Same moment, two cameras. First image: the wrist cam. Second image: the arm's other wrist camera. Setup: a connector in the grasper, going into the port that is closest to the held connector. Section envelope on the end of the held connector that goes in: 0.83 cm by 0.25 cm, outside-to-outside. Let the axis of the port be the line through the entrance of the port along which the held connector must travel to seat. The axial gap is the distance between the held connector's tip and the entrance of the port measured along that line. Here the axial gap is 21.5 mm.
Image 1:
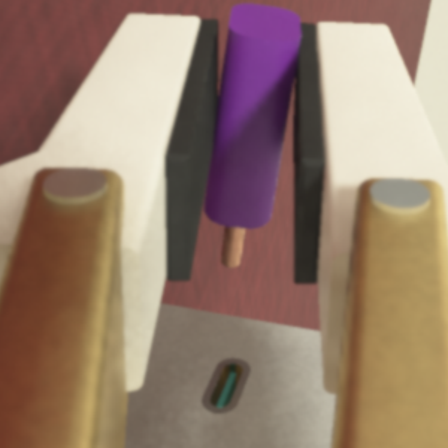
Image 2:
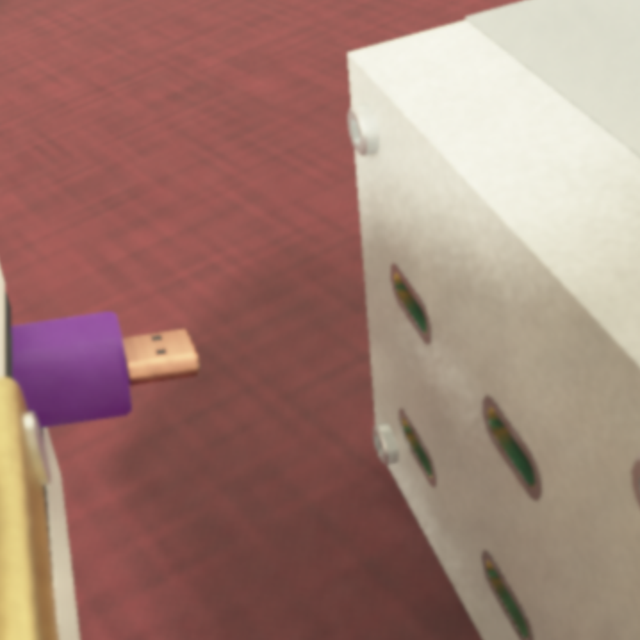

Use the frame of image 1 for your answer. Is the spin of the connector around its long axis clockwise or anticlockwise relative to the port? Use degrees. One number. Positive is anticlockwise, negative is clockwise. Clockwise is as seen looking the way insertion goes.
+13

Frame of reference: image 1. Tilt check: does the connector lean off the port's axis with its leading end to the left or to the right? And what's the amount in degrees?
left, 6 degrees

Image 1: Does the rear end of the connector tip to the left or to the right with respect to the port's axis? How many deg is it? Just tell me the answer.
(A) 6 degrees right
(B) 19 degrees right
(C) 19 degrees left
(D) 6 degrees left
A

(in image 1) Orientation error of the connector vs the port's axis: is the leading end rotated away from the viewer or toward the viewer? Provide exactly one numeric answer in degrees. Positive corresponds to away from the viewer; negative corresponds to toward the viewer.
-1

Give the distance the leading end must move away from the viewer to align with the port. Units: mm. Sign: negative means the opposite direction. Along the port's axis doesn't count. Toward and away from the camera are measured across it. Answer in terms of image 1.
-1.3

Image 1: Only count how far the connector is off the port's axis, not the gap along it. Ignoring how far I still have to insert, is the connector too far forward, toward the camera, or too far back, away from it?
It's too far back.
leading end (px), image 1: (231, 250)
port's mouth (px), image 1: (226, 384)
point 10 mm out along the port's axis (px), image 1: (227, 327)
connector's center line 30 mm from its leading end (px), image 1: (263, 35)
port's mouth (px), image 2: (410, 302)
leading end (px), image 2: (193, 351)
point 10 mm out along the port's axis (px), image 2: (310, 329)
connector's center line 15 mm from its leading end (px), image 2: (44, 373)
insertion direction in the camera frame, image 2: [0.97, -0.25, -0.05]
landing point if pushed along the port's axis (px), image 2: (405, 295)
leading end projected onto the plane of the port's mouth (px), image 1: (229, 378)
